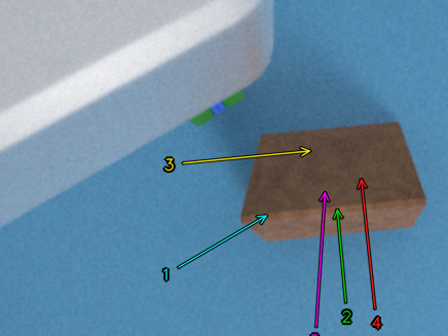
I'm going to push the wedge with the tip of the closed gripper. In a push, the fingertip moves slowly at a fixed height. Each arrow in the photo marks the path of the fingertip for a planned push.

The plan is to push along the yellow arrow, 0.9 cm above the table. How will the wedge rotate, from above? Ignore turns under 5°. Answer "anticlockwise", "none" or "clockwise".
clockwise
